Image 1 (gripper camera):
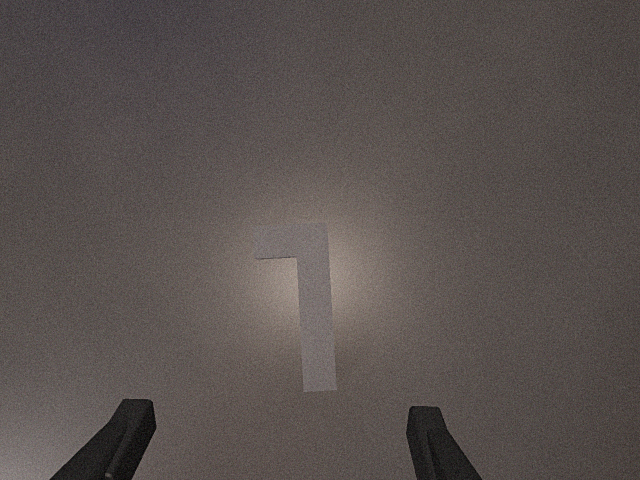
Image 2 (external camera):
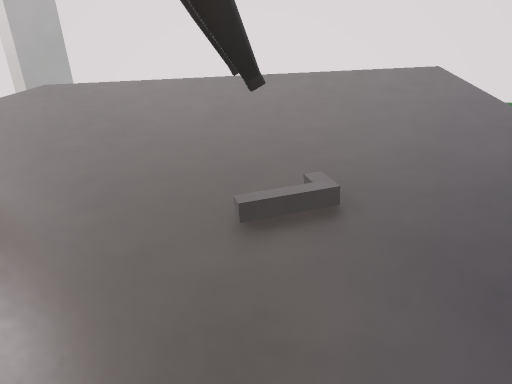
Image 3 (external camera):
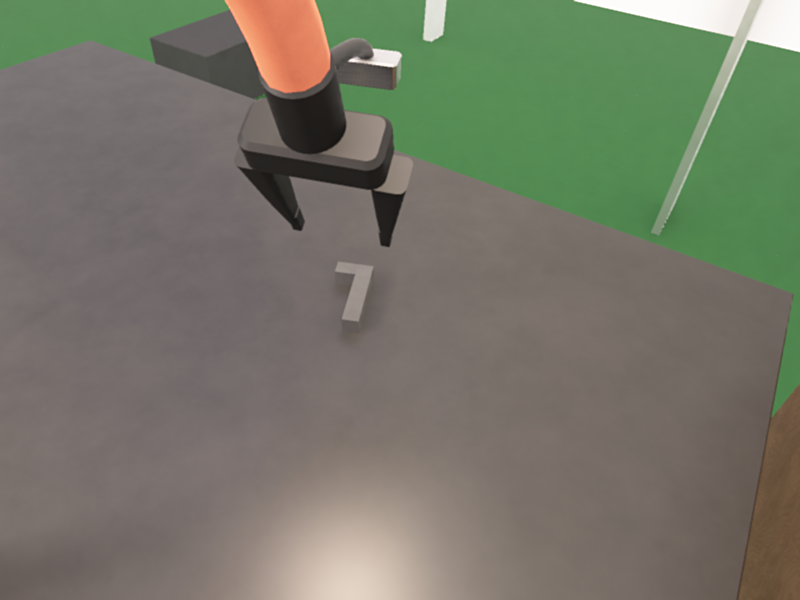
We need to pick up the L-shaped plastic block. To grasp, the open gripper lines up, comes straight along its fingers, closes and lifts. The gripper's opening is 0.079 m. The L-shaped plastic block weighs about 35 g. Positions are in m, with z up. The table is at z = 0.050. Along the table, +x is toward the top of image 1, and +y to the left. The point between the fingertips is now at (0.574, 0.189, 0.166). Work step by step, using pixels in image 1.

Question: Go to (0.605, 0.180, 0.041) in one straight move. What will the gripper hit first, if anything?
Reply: Path of the gripper's tip: (281, 417) to (313, 294)
Height above the table: 0.116 m to -0.009 m
After 0.119 m, a finger hits the table at (232, 305).
Answer: The table
